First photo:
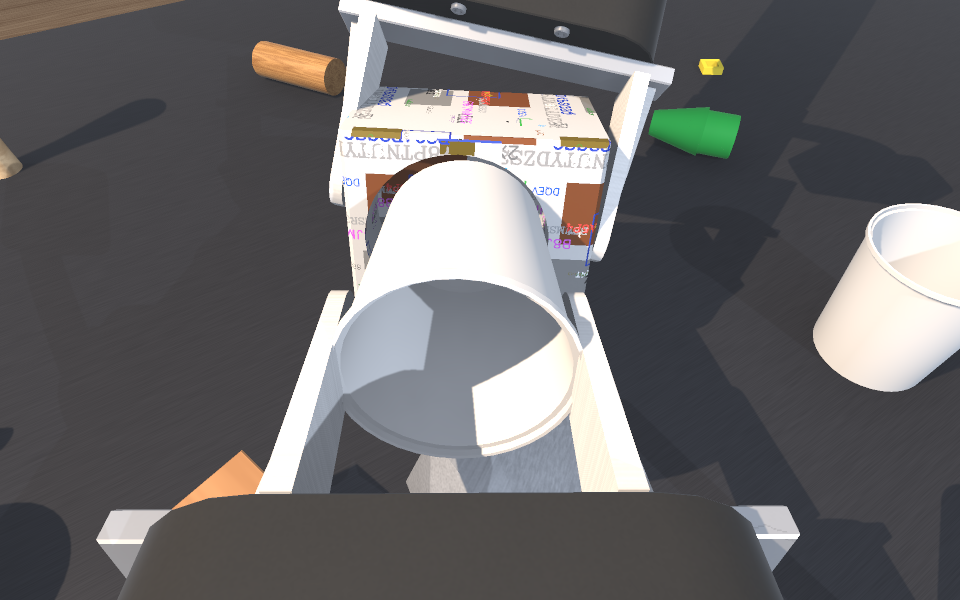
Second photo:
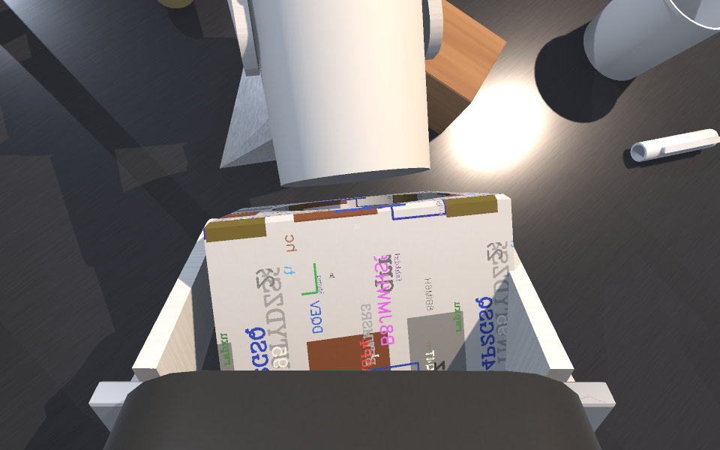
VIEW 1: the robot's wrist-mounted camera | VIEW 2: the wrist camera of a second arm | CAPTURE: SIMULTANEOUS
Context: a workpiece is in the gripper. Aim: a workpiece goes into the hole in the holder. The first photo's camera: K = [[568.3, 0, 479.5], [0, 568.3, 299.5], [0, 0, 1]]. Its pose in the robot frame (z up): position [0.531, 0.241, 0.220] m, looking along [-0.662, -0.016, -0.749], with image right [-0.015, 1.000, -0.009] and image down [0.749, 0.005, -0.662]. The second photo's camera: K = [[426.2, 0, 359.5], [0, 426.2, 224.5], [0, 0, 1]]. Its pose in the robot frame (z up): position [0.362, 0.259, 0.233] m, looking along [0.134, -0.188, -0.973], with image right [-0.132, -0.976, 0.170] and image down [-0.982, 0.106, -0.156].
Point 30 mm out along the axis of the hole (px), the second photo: (353, 113)
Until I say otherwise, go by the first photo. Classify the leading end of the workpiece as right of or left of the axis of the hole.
Right
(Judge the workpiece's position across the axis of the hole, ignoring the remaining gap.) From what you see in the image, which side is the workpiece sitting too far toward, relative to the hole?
The right
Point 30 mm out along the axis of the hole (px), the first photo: (451, 293)
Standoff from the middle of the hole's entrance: 8.1 mm
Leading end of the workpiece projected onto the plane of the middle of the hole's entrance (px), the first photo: (464, 220)
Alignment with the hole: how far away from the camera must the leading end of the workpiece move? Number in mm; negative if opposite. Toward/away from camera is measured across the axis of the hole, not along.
+8.7
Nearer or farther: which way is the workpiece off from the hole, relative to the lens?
Nearer
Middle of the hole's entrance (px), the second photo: (360, 201)
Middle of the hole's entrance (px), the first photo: (456, 243)
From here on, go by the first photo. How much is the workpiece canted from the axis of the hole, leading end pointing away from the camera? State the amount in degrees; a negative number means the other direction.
-3.2
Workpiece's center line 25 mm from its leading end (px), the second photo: (346, 101)
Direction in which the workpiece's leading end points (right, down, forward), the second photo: [0.11, 0.99, 0.05]
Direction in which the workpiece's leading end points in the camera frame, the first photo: [0.00, -0.61, 0.79]
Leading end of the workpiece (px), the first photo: (463, 232)
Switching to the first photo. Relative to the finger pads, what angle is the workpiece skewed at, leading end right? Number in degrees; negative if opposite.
+1.5
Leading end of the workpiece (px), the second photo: (355, 178)
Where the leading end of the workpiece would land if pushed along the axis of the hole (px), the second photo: (357, 202)
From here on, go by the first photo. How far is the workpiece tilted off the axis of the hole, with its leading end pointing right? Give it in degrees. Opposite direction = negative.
-1.3
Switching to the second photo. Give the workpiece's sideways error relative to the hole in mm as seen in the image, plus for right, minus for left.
-1.1 mm
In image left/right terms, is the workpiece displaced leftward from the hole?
Yes
